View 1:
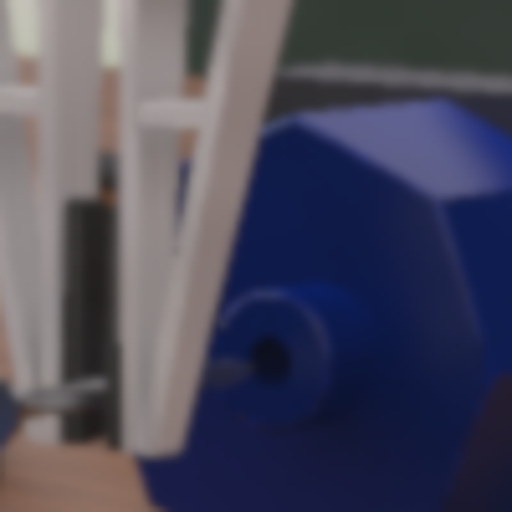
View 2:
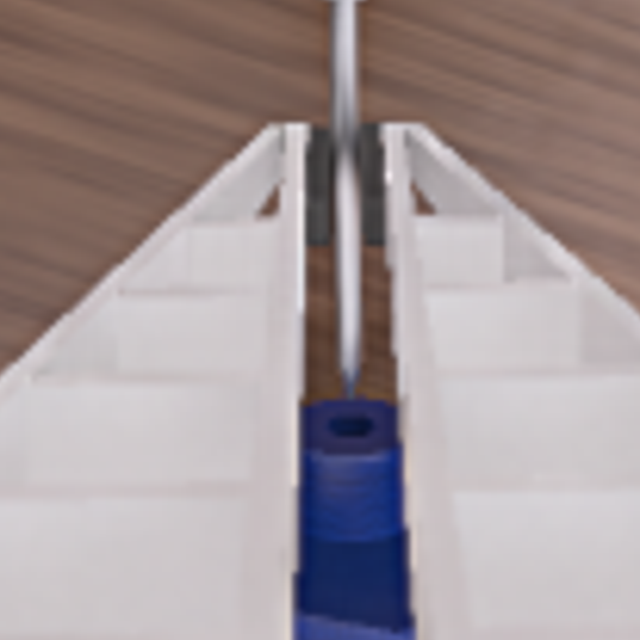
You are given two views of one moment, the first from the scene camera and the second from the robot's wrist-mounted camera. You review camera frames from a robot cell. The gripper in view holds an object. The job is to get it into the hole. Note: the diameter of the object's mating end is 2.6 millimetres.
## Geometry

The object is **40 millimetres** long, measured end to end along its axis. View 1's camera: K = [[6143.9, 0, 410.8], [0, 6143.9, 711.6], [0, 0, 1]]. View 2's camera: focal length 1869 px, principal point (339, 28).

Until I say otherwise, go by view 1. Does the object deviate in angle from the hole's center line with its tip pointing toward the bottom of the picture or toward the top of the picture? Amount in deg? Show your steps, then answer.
Tip at (253, 368)
30 mm back along its center line: (62, 399)
If it were straight, that would be at (62, 399)
The difference has a component of 0.2 px toward the bottom of the picture
At about 11.42 px/mm, that's 0.2 / 11.42 = 0.0 mm
Its rear end leans asin(0.0 / 30) = 0° that way
Answer: 0°
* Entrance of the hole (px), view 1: (269, 361)
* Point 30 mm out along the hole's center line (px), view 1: (79, 391)
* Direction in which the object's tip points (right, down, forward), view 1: [0.54, -0.14, 0.83]
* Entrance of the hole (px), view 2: (350, 426)
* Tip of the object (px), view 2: (349, 397)
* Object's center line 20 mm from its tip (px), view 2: (345, 196)
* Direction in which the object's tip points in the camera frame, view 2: [0.02, 0.97, 0.24]
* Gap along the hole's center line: 2.7 mm
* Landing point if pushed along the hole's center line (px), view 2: (350, 423)
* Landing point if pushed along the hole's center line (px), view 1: (269, 366)
